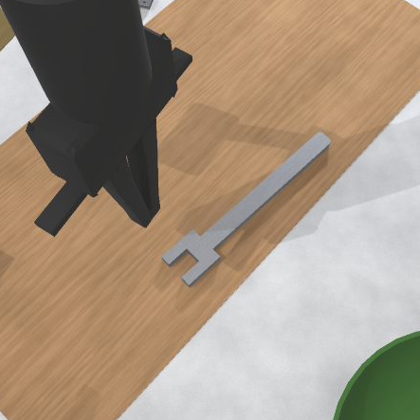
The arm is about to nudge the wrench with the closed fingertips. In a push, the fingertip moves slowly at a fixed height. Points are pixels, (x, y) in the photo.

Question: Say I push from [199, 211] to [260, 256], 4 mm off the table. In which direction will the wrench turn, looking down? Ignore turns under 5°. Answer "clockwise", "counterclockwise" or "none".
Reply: counterclockwise
